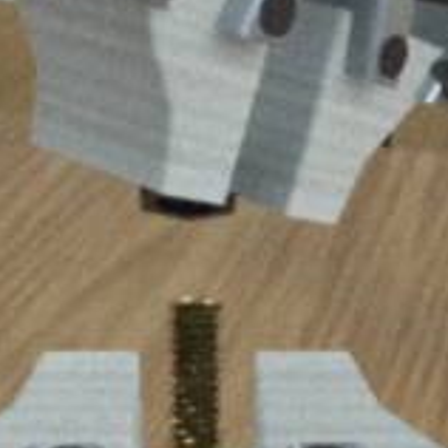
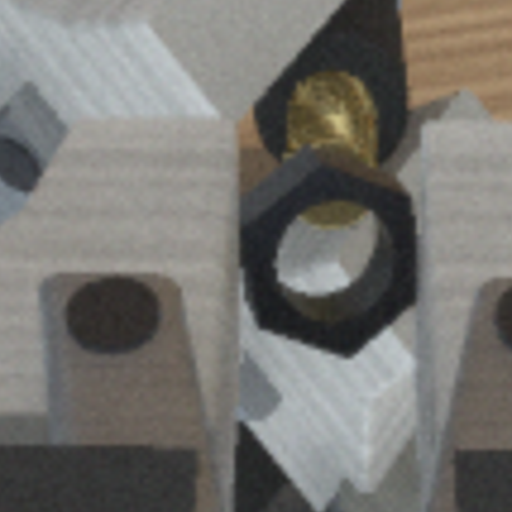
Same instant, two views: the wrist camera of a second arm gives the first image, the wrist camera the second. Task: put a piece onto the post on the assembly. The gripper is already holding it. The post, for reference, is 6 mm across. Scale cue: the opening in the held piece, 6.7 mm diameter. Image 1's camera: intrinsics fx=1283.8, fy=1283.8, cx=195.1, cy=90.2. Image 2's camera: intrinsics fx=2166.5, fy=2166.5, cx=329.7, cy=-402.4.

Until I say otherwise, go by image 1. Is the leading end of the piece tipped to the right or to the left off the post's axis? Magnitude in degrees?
2° left
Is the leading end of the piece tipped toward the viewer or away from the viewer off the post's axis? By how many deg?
12° toward
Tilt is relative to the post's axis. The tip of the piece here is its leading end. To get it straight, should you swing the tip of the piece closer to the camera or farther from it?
farther
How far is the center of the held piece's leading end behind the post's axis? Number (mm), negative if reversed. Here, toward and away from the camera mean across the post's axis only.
0
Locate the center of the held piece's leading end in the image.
(188, 204)
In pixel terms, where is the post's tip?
(195, 300)
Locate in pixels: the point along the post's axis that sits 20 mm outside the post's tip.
(195, 100)
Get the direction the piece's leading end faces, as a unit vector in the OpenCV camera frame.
[-0.04, 0.91, -0.42]
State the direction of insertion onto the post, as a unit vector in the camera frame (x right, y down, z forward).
[0.00, 0.98, -0.22]
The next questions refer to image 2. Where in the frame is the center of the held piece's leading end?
(319, 236)
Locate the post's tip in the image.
(330, 185)
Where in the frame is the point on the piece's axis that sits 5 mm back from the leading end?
(335, 261)
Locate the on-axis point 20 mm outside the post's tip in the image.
(329, 320)
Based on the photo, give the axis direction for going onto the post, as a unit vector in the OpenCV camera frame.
[0.00, -0.09, 1.00]
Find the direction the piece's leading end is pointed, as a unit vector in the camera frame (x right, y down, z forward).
[-0.18, 0.01, 0.98]
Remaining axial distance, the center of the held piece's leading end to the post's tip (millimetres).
9 mm
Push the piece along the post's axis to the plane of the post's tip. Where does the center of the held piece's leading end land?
(320, 178)
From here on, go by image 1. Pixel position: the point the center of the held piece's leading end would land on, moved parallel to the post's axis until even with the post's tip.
(187, 300)
